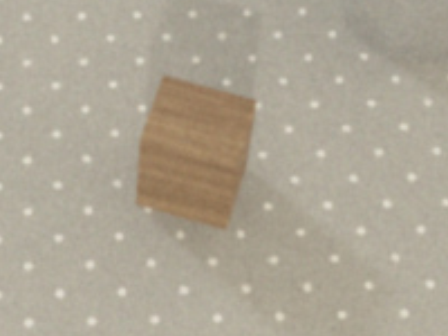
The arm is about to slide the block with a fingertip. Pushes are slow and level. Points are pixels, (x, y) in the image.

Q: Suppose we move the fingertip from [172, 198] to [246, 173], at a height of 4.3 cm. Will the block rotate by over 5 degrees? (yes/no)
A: yes
